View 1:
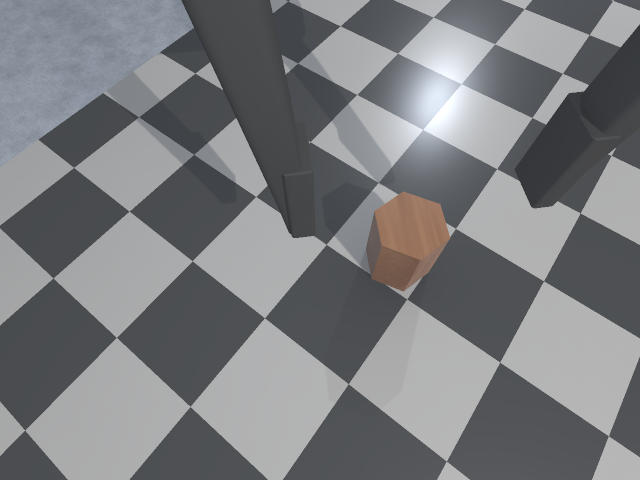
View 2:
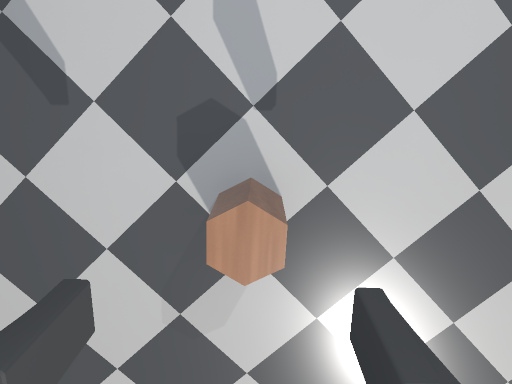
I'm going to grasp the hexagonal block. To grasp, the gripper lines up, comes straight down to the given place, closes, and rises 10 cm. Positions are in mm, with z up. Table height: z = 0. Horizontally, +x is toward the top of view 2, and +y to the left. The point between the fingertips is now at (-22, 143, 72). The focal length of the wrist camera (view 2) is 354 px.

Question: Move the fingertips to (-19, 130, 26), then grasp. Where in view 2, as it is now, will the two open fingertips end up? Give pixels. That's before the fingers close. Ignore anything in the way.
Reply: (171, 239) and (355, 244)

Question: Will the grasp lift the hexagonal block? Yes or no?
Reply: Yes

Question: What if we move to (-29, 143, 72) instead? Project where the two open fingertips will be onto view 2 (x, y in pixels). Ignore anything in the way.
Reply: (97, 326) and (351, 334)

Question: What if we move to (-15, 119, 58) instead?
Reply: (182, 263) and (414, 270)

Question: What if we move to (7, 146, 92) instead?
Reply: (25, 245) and (367, 255)

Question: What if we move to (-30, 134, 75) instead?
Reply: (121, 334) and (379, 342)

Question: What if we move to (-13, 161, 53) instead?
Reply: (65, 250) and (288, 256)

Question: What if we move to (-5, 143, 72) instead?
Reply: (86, 253) and (355, 261)

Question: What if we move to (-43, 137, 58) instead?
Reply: (136, 334) and (354, 341)
